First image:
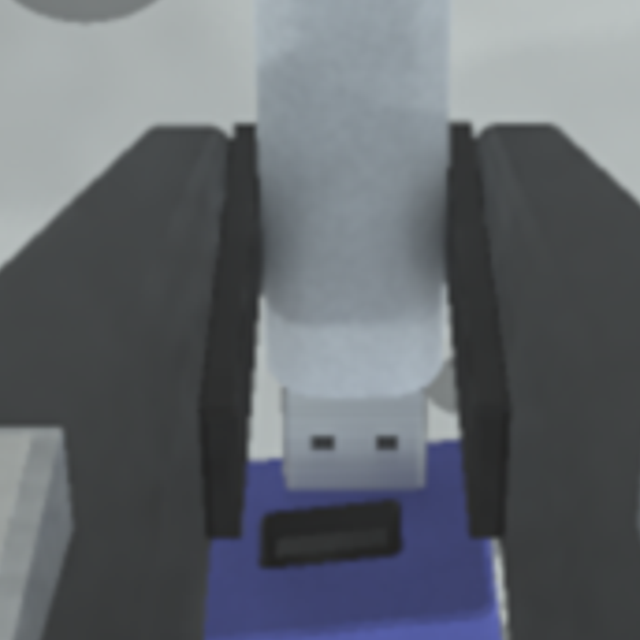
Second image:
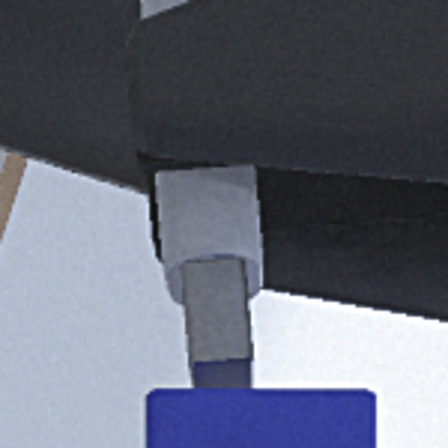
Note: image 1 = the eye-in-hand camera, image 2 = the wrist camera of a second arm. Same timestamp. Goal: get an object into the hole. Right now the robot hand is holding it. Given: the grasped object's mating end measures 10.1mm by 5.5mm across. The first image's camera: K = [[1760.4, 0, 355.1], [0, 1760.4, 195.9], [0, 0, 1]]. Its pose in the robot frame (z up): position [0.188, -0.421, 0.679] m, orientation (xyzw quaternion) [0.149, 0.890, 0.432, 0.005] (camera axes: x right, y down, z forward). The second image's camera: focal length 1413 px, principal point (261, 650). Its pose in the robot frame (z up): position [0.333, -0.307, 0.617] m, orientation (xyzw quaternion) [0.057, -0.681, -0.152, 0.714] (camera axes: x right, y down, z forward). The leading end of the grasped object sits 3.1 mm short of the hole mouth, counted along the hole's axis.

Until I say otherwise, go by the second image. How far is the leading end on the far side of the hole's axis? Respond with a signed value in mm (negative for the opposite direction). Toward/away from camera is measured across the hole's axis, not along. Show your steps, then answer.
The second image: leading end at (223, 383), hole at (261, 415)
The first image: leading end at (354, 467), hole at (330, 533)
Let g be the gap along the axis, d the offset away from the second image's camera, and s the offset to the right in the second image
s ≈ -3.2 mm
In the second image it looks 2.7 mm out along the axis: 0.98 g - 0.19 d = 2.7
In the first image it looks 2.7 mm across the axis (right is positive): 0.99 d - 0.13 s = 2.7
Solving: g = 3.2 mm, d = 2.3 mm
Answer: +2.3
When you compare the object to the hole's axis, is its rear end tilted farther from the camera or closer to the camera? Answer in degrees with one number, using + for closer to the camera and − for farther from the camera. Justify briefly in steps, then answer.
Leading end at (223, 383)
10 mm back along its center line: (213, 272)
If it were straight, that would be at (223, 266)
The difference has a component of 4.5 px farther from the camera
At about 3.39 px/mm, that's 4.5 / 3.39 = 1.3 mm
Its rear end leans asin(1.3 / 10) = 7° that way, so its leading end points closer to the camera
Answer: -7
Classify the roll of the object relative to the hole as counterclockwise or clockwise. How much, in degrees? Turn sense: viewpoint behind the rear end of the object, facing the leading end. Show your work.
Across its leading end, its midline runs from (191, 386) to (255, 380)
Matched to the hole, that would run from (191, 386) to (255, 380)
So it's rolled about 0°
Answer: 0 deg
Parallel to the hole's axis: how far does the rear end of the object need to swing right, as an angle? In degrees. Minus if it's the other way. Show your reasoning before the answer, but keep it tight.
Leading end at (223, 383)
10 mm back along its center line: (213, 272)
If it were straight, that would be at (223, 266)
The difference has a component of 10.1 px left
At about 11.65 px/mm, that's 10.1 / 11.65 = 0.9 mm
Its rear end leans asin(0.9 / 10) = 5° that way, so its leading end points right
Answer: +5
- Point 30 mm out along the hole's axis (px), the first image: (260, 191)
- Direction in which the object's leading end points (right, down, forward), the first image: [0.00, 0.87, 0.49]
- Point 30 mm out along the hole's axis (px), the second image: (261, 59)
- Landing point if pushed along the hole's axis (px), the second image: (223, 420)
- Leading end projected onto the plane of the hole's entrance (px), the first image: (360, 498)
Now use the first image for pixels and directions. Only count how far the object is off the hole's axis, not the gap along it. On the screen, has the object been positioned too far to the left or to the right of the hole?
It has been positioned too far to the right.
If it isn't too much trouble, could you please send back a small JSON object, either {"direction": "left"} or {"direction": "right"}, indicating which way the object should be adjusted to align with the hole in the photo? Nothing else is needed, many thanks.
{"direction": "left"}
